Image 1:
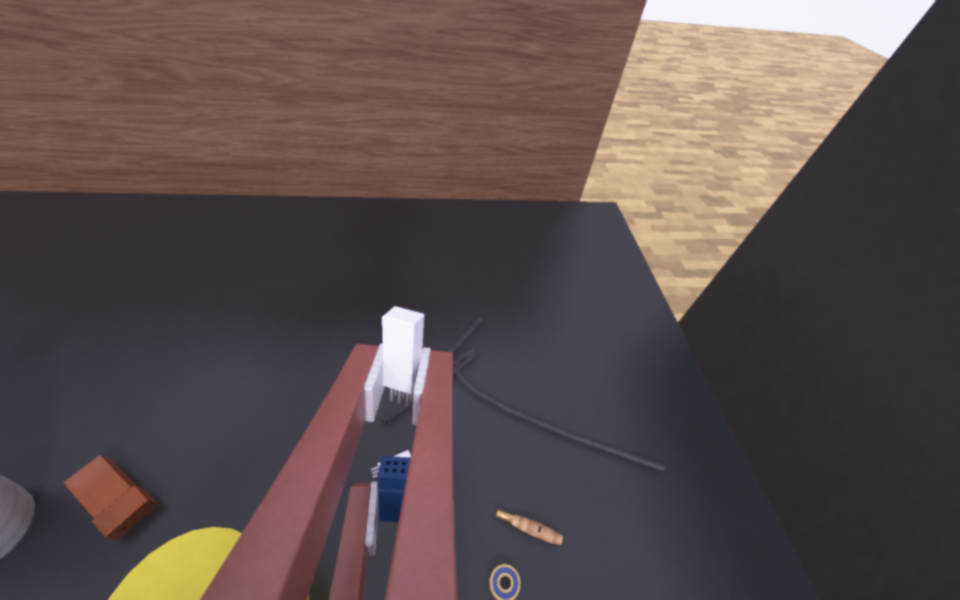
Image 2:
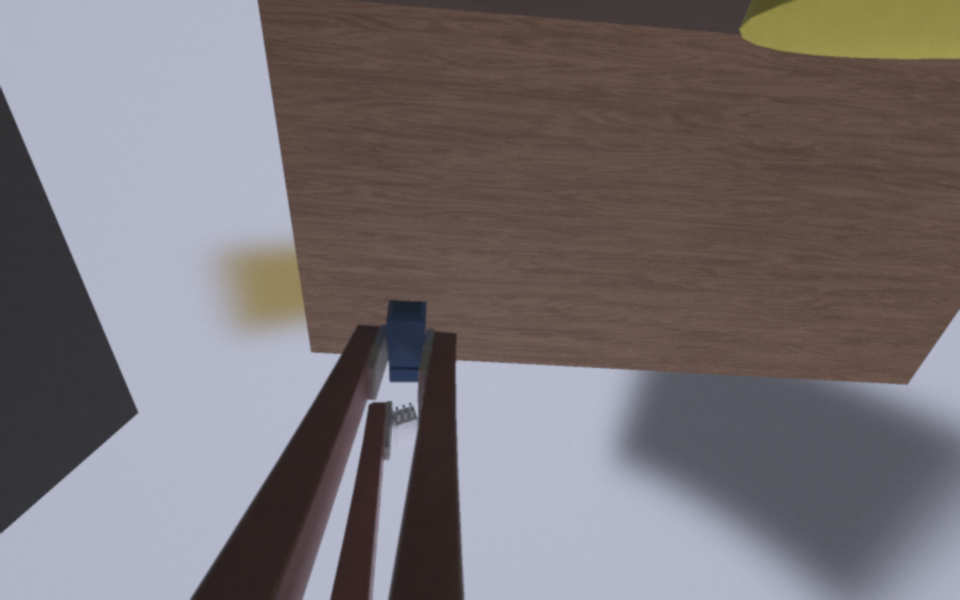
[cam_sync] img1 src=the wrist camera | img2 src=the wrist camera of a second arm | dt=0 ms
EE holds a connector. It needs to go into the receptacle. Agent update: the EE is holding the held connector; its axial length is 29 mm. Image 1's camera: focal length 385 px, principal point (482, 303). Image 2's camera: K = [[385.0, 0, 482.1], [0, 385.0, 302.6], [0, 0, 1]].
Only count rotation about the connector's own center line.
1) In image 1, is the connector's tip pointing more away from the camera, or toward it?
Away

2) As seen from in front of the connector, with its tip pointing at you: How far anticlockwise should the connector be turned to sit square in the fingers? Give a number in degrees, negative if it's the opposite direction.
-18
